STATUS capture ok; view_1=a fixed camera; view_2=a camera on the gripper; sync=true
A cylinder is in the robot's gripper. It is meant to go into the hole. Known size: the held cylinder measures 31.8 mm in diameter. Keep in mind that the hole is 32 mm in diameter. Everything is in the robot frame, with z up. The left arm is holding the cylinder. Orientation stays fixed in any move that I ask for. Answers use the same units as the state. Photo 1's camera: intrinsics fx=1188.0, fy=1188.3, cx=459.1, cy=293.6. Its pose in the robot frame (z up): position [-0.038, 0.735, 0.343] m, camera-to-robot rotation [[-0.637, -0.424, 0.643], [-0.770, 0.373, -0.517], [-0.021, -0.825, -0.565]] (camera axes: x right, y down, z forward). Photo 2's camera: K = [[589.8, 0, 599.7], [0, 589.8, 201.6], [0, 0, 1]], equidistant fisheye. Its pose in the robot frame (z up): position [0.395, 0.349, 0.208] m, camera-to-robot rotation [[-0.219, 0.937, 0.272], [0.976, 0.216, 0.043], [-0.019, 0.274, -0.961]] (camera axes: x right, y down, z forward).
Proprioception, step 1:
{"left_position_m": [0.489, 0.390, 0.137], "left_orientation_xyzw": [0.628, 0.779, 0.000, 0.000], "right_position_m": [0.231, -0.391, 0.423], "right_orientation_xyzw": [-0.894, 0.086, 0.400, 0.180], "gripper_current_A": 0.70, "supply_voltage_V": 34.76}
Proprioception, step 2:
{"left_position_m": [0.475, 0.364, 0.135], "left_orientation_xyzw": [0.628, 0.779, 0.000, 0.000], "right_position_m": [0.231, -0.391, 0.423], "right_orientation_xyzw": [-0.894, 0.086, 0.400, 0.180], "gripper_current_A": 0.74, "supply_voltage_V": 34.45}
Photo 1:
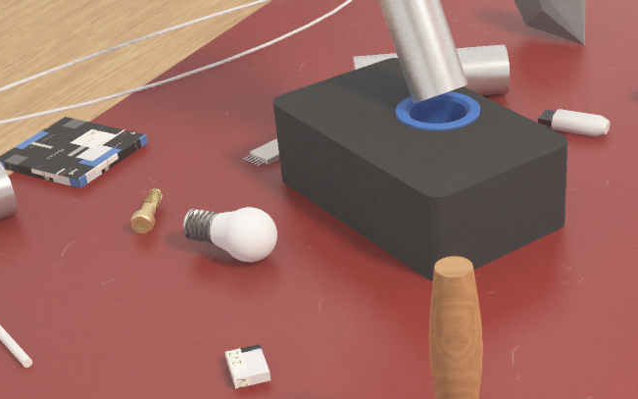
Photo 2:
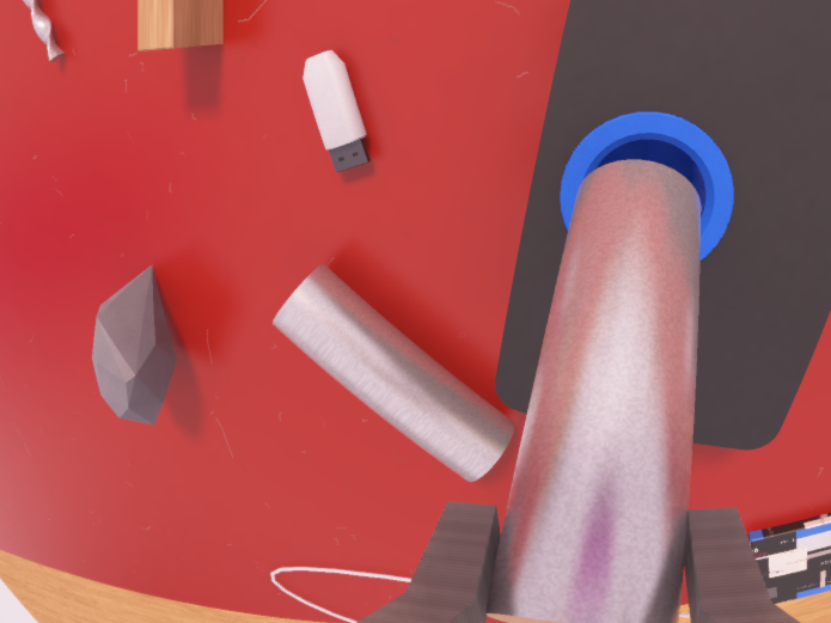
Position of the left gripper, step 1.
[0.489, 0.390, 0.137]
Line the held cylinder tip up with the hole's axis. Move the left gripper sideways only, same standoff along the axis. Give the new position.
[0.474, 0.367, 0.135]
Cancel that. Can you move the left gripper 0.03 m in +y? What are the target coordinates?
[0.475, 0.394, 0.135]
